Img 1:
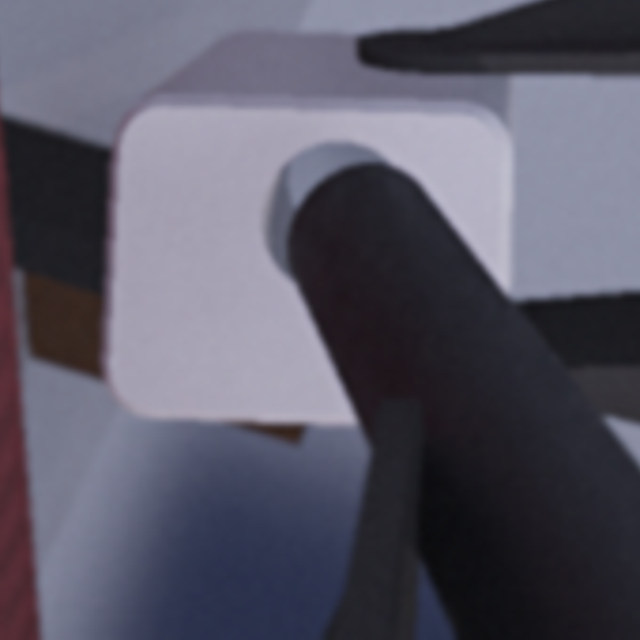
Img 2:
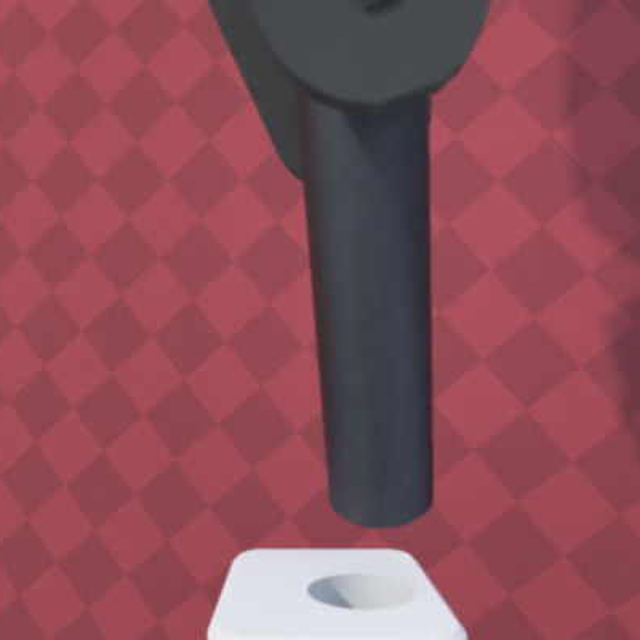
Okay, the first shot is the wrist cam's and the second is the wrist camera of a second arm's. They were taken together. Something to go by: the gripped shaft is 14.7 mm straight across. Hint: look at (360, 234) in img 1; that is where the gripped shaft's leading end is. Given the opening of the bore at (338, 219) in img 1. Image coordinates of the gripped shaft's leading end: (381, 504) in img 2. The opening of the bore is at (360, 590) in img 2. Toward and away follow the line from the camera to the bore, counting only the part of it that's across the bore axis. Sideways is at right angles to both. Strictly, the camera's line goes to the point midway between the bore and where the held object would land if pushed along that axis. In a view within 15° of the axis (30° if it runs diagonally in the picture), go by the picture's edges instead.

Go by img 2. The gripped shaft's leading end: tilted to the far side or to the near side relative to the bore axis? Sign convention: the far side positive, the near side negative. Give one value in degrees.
20.6

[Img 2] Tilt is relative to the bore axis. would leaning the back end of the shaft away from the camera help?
yes

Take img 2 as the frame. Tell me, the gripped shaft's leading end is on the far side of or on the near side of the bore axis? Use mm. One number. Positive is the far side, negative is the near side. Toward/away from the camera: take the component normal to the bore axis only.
-3

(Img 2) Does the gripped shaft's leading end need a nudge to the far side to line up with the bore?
yes

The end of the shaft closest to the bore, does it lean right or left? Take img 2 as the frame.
It leans right.

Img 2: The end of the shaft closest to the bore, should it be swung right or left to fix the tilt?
It should be swung left.

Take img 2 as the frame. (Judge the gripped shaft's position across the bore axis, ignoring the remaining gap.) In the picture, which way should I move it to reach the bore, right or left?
left

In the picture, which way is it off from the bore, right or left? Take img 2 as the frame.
right
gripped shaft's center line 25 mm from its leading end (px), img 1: (434, 356)
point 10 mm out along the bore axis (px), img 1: (325, 248)
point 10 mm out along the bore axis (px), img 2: (360, 523)
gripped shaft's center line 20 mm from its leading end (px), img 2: (374, 372)
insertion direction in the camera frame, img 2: [0.00, 1.00, 0.02]
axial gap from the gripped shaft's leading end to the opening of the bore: 14 mm
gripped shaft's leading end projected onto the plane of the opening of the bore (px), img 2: (380, 599)
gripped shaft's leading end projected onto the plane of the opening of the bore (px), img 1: (375, 195)
